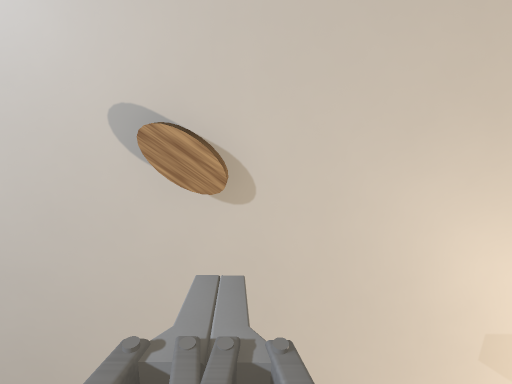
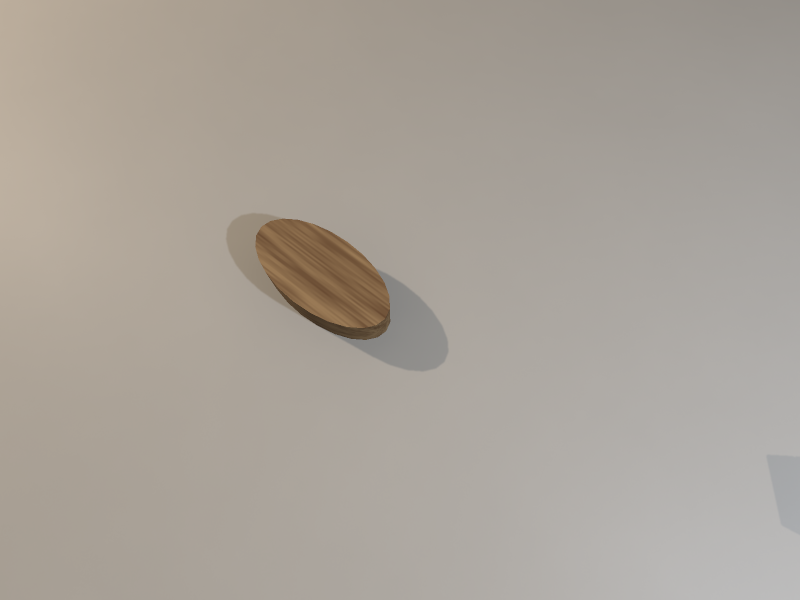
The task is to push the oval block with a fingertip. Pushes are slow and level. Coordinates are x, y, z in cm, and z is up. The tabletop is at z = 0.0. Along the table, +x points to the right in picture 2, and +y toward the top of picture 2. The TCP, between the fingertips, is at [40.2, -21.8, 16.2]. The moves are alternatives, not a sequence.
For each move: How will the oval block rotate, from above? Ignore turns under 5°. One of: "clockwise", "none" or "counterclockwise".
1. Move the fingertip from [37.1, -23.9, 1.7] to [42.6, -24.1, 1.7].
clockwise
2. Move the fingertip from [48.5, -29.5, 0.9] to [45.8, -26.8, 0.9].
none
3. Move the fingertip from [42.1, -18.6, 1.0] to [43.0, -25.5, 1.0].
counterclockwise
